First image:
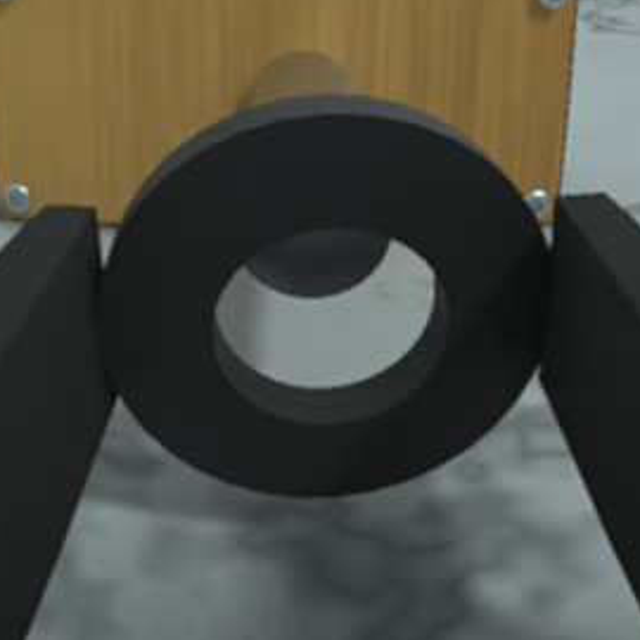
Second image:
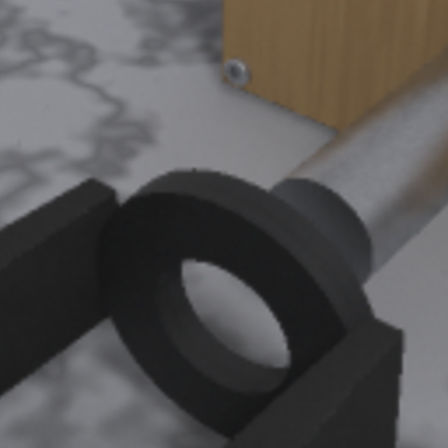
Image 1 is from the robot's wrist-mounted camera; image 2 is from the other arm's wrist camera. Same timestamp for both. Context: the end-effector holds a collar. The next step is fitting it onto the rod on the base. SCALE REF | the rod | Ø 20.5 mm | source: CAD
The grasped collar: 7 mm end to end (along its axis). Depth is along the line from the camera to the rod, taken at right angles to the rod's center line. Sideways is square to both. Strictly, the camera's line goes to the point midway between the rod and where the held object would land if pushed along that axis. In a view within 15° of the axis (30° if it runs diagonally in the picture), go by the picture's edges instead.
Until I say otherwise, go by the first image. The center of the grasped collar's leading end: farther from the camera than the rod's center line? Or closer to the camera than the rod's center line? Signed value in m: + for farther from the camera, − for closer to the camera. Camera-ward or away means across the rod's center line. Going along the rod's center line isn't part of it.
-0.0004
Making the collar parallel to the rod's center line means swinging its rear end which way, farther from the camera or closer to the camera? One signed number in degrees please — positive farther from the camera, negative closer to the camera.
-1
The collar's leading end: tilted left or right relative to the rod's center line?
left
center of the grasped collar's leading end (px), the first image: (325, 300)
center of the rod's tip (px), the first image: (311, 228)
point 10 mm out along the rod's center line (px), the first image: (314, 264)
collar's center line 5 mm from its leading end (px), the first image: (330, 325)
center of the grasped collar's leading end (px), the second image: (246, 302)
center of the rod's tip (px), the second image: (317, 236)
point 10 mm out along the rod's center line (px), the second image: (278, 270)
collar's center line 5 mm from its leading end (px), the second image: (226, 322)
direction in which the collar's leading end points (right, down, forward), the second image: [0.57, -0.53, 0.62]
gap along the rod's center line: 0.0192 m
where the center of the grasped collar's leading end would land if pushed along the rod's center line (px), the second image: (321, 236)
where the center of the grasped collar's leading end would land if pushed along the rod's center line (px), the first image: (318, 224)
